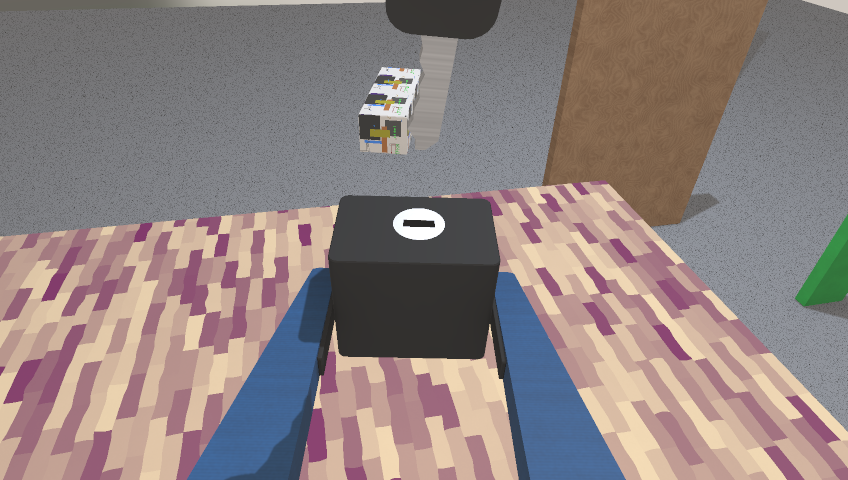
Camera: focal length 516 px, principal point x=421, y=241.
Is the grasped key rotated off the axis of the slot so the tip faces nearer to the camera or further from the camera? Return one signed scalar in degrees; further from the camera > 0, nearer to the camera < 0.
12.5

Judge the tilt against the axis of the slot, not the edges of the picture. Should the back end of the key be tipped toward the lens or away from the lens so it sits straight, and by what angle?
Away from the lens, 12.5°

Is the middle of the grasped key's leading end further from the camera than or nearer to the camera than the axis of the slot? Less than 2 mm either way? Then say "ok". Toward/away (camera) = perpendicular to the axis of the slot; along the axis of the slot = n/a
ok

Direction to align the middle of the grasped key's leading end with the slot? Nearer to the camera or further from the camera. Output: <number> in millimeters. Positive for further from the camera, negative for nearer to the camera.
1.6

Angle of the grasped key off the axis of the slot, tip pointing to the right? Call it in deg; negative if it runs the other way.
-5.4

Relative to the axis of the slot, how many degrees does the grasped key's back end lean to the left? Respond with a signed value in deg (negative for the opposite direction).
-5.4

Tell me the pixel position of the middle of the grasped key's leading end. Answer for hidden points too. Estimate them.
x=419, y=146

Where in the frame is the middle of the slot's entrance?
x=418, y=223

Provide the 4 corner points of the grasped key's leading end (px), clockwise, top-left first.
x=414, y=142, x=424, y=143, x=424, y=150, x=414, y=149

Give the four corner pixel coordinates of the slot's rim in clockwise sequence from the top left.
x=403, y=219, x=434, y=220, x=434, y=227, x=403, y=226

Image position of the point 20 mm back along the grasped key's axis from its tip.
x=431, y=71

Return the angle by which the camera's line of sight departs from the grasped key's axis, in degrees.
48.7

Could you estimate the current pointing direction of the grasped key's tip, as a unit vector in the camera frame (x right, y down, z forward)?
[-0.12, 0.61, 0.78]

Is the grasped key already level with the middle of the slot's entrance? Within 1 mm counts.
No

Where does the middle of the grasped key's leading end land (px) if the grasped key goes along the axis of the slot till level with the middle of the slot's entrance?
x=417, y=227
